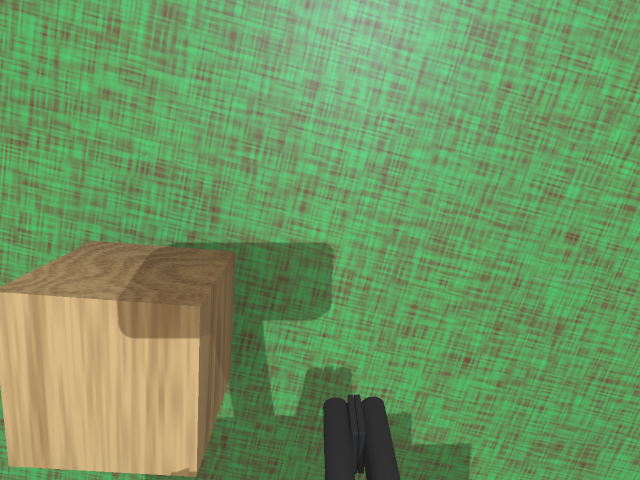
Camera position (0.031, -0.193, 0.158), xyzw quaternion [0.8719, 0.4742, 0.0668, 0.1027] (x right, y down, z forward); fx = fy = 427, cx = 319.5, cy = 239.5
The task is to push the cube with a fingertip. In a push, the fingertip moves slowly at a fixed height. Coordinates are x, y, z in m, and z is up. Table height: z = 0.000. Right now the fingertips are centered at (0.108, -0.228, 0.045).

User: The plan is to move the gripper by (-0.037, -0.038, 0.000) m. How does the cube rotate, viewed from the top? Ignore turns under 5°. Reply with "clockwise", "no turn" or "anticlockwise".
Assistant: no turn
